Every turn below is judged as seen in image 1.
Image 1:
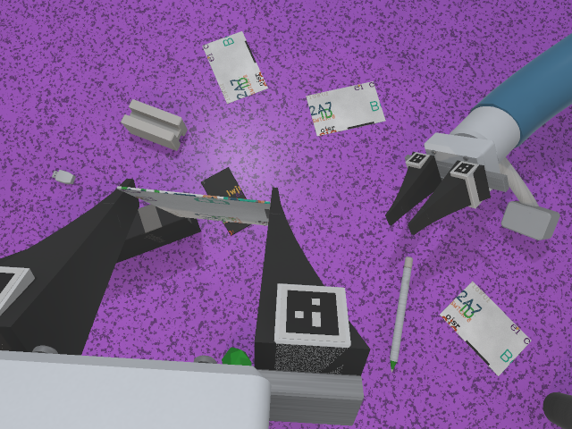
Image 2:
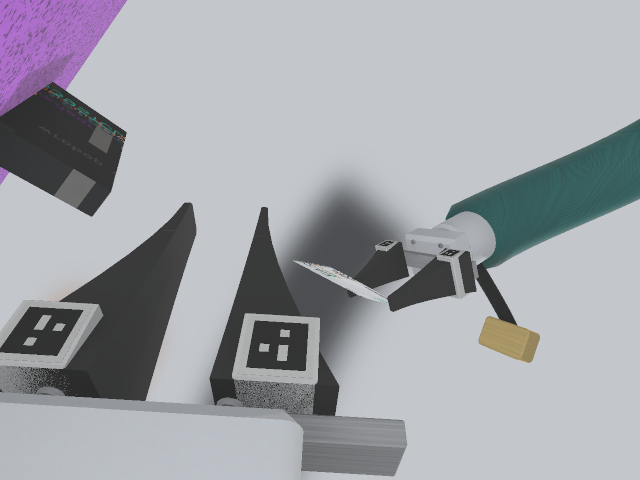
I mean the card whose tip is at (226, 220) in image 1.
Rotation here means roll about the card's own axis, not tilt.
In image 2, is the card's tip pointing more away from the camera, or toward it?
Toward

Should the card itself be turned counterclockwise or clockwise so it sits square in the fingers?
Counterclockwise
